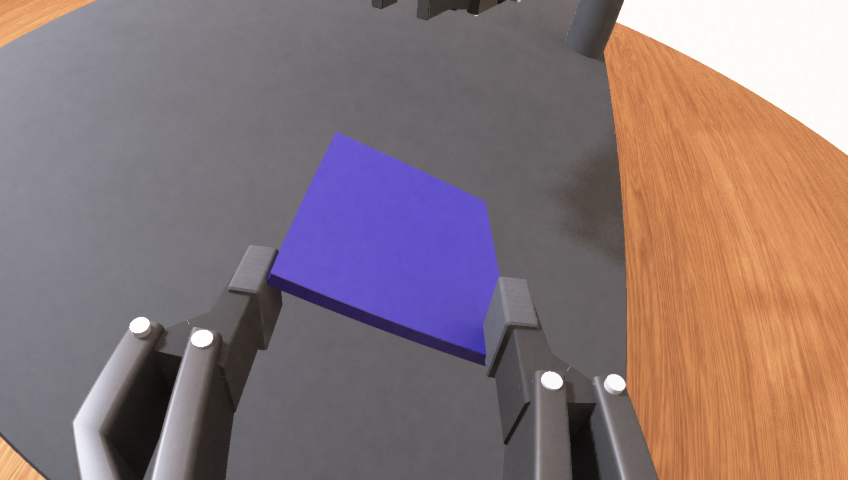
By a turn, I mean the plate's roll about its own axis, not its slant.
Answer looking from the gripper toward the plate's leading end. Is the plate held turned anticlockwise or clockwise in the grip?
Clockwise
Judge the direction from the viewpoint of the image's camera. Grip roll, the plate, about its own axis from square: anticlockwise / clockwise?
Clockwise
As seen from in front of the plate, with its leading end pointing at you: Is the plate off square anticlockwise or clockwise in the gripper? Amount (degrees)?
Anticlockwise, 19.3°
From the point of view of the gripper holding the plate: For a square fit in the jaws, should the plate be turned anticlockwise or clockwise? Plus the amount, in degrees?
Anticlockwise, 19.3°
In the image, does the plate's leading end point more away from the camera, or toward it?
Away
